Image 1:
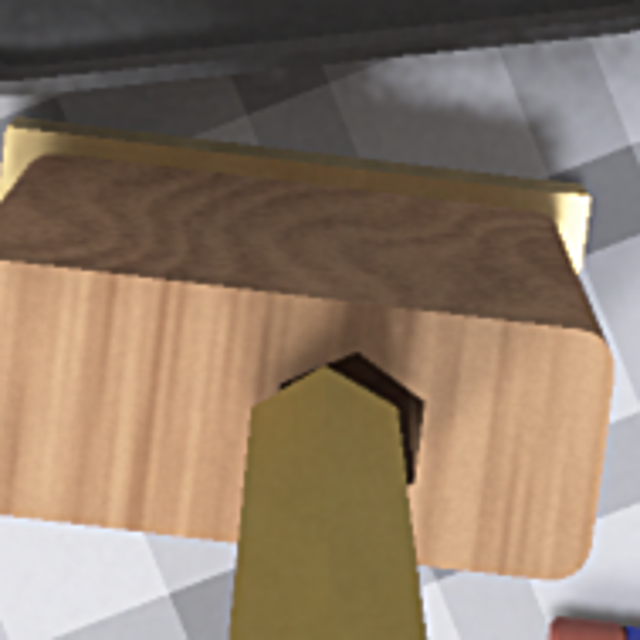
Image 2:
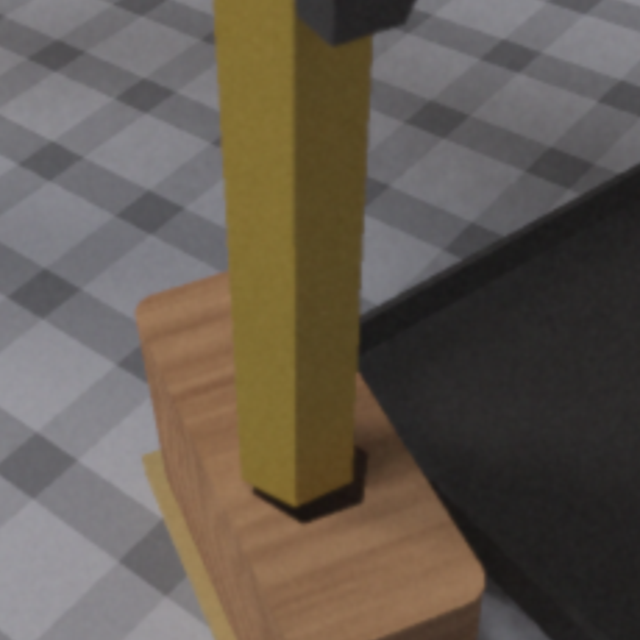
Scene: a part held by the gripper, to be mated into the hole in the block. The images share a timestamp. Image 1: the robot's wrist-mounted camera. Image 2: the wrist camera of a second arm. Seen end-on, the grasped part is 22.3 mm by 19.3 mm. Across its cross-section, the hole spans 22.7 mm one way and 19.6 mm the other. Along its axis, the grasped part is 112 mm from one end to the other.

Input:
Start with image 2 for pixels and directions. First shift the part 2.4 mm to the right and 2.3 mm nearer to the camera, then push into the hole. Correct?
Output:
No. Swing the part's rear end 2° to the left, pivoting on its tip. Twist it 6° clockwise, as seen from its rear end. Then make that move, and slide it straight in.

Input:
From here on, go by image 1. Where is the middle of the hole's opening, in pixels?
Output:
[347, 433]

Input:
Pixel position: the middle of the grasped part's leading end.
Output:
[323, 449]

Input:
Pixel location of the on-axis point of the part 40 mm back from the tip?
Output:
[326, 608]

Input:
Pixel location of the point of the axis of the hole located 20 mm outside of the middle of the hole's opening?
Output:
[346, 506]

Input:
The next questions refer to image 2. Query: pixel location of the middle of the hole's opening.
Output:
[310, 473]

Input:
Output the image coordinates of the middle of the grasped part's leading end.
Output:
[296, 455]

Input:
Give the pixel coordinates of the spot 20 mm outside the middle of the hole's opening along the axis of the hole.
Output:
[307, 398]

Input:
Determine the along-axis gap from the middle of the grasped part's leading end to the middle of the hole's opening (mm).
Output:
2.4 mm

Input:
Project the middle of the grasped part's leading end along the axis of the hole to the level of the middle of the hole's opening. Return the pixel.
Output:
[297, 463]

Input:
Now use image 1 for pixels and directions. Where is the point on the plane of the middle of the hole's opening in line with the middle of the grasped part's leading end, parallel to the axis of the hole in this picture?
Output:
[323, 441]

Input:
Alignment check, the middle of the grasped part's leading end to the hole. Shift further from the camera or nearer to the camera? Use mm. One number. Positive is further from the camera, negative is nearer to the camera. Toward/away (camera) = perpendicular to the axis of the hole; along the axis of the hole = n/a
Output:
-1.1
